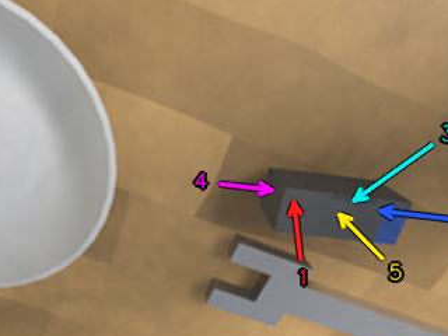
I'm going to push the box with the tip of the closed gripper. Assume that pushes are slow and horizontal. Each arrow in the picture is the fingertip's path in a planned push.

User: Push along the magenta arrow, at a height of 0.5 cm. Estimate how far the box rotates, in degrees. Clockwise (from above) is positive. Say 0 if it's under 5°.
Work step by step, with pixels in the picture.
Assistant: The push goes from (220, 184) to (271, 190).
In the picture, it goes mostly right.
The center of mass is at (329, 204). Projected to the push's height, it's at (321, 196).
The push's line passes through the center of mass.
Pushing right, through the center of mass, slides it with almost no turn.
Answer: 0
